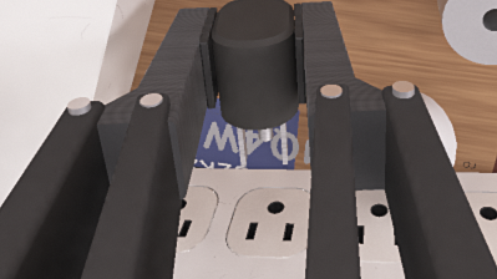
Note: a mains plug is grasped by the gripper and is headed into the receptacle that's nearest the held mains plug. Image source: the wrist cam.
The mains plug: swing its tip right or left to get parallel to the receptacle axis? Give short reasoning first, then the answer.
Tip at (265, 149)
30 mm back along its center line: (258, 66)
If it were straight, that would be at (253, 67)
The difference has a component of 4.8 px right
At about 3.39 px/mm, that's 4.8 / 3.39 = 1.4 mm
Its rear end leans asin(1.4 / 30) = 3° that way, so its tip points left
So: right

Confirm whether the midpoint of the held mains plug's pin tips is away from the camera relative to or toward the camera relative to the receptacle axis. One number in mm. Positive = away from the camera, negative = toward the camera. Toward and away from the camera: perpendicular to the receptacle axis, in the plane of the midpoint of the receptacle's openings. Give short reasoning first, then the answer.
Tip at (265, 149), receptacle at (272, 219)
Gap along the axis ≈ 33.7 mm
Pushed straight in, it lands at (277, 229)
Its miss has a component of 10.0 px toward the camera
Scale that way ≈ 2.18 px/mm
Offset = 10.0 / 2.18 = 4.6 mm
So: -4.6

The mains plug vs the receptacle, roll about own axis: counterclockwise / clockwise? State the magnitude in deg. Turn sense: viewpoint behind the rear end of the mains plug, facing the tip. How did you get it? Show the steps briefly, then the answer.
Across its tip, its midline runs from (243, 150) to (287, 148)
Matched to the receptacle, that would run from (243, 148) to (287, 150)
So it's rolled about 9° counterclockwise
So: 9° counterclockwise

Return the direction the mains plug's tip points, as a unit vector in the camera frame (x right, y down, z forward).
[0.05, 0.92, 0.38]

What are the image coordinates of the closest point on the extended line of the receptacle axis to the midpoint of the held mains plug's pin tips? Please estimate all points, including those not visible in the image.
(261, 141)
